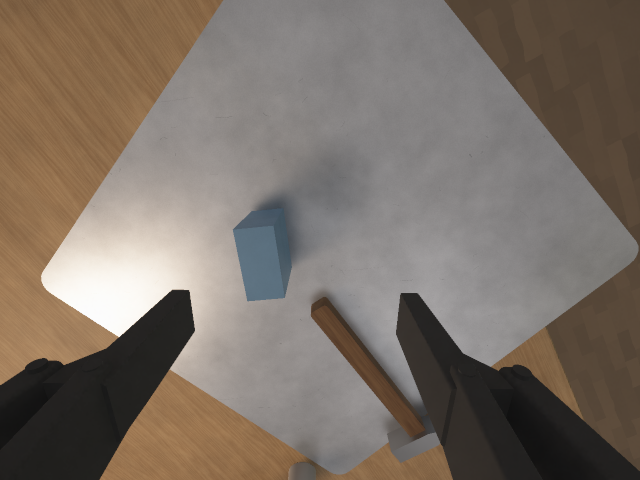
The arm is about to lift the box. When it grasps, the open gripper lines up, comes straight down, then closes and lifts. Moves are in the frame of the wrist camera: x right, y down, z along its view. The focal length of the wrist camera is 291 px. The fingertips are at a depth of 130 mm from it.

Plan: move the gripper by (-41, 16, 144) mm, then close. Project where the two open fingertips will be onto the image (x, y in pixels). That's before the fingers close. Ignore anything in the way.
(216, 291) and (314, 292)

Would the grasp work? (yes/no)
no

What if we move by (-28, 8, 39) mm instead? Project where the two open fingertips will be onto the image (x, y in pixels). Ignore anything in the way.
(173, 309) and (331, 311)

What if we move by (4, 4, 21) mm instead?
(218, 309) and (395, 311)

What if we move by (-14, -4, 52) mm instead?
(205, 284) and (352, 286)

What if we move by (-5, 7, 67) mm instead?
(229, 297) and (364, 299)

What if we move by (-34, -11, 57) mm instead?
(178, 272) and (321, 274)

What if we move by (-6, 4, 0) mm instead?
(178, 321) and (384, 323)

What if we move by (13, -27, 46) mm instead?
(247, 248) and (398, 251)
